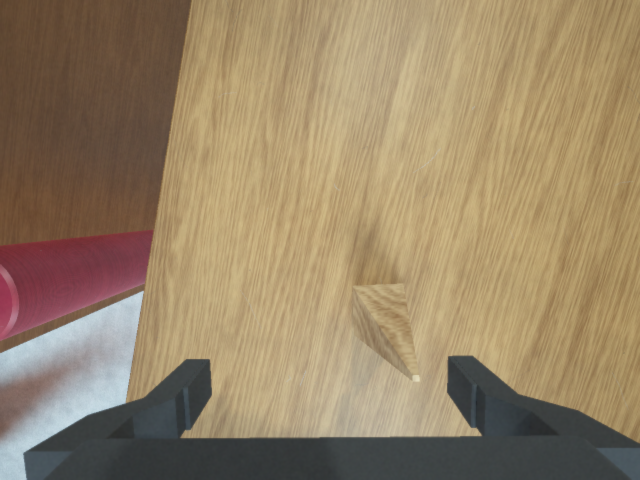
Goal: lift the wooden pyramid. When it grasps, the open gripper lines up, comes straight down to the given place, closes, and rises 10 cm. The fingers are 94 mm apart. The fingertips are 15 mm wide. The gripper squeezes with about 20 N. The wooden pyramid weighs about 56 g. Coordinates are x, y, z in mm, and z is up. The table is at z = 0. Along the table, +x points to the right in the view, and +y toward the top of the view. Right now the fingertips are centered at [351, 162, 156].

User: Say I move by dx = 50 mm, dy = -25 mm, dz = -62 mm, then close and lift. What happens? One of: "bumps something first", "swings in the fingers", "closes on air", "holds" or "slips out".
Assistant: holds

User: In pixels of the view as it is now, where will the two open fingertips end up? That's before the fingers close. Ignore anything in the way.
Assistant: [331, 359] and [484, 357]

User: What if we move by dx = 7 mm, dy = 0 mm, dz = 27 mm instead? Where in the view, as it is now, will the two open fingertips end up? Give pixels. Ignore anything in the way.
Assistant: [200, 425] and [507, 423]

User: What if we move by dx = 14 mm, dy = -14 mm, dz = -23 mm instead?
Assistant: [258, 377] and [454, 375]

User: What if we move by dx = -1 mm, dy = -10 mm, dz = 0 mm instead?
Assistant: [209, 400] and [443, 397]

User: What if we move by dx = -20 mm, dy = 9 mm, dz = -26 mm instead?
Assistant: [192, 328] and [384, 325]

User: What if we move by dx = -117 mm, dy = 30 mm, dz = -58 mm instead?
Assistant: [54, 272] and [209, 269]

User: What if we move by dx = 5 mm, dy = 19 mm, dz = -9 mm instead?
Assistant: [228, 323] and [451, 319]

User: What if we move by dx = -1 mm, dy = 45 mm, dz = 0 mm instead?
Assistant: [203, 267] and [448, 262]
